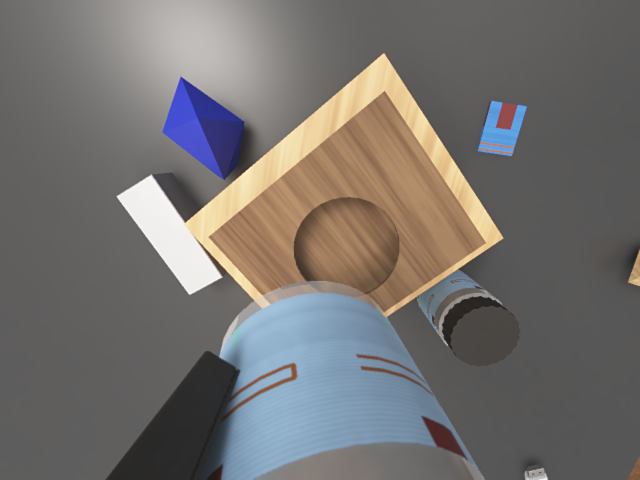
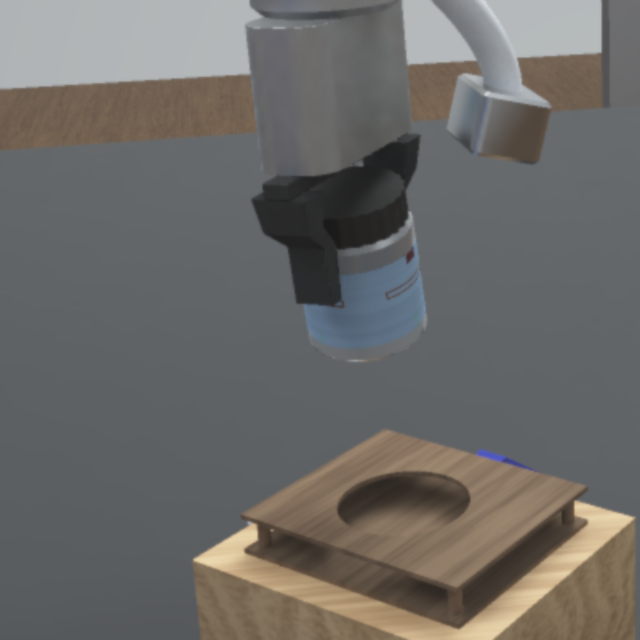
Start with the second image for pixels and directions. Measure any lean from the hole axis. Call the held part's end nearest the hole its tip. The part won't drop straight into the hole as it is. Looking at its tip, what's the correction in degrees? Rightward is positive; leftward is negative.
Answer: -5°
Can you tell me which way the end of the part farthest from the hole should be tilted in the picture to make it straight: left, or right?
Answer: Right
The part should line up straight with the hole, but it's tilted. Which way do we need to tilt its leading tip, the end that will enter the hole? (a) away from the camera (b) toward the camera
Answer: b
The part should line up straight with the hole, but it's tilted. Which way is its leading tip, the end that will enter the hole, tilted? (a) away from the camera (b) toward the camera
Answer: a
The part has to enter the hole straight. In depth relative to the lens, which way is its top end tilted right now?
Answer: Toward the lens
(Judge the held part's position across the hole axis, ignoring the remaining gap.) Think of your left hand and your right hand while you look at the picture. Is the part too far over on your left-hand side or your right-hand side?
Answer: It's too far over on the left-hand side.
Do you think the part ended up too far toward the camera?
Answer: No
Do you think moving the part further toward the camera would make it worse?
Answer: No
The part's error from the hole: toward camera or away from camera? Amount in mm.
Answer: Away from camera, 14.0 mm.
